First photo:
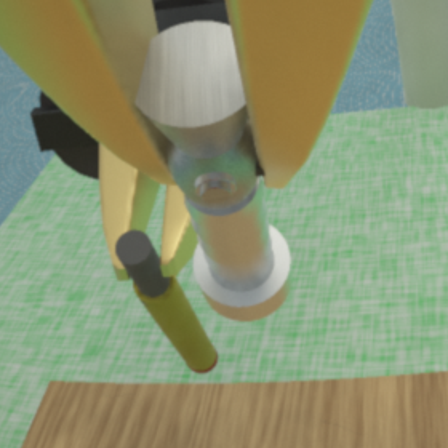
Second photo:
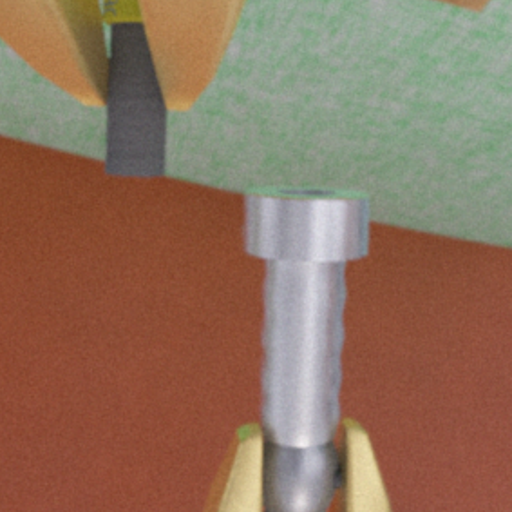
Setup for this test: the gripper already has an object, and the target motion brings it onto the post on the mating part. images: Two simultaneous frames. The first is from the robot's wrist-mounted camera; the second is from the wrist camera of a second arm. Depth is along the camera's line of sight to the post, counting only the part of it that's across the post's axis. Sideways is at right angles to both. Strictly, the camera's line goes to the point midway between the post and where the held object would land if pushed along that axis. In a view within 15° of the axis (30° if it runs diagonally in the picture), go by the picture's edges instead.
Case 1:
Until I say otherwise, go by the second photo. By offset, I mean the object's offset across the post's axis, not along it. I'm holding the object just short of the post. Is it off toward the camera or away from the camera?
It's off away from the camera.

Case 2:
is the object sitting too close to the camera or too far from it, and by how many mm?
too far from the camera, 10.1 mm

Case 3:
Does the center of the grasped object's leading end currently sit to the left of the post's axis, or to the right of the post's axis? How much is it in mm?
Right, 25.0 mm

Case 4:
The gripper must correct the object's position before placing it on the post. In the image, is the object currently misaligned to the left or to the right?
To the right

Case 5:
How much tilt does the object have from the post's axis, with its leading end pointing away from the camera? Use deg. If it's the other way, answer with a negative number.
1
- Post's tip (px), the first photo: (132, 247)
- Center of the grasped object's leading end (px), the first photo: (246, 278)
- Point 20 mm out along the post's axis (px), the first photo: (108, 203)
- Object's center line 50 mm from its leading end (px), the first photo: (211, 142)
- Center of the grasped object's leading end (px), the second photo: (307, 192)
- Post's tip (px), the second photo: (135, 173)
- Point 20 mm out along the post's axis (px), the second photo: (133, 314)
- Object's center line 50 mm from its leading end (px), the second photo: (295, 490)
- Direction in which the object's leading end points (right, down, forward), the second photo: [0.03, -1.00, 0.07]
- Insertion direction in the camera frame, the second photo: [0.03, -1.00, 0.06]
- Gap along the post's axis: 2.8 mm
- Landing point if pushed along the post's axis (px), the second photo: (307, 173)
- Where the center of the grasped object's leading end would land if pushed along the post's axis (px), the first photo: (247, 283)

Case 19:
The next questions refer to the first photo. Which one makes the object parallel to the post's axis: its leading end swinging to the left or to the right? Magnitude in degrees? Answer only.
0 deg
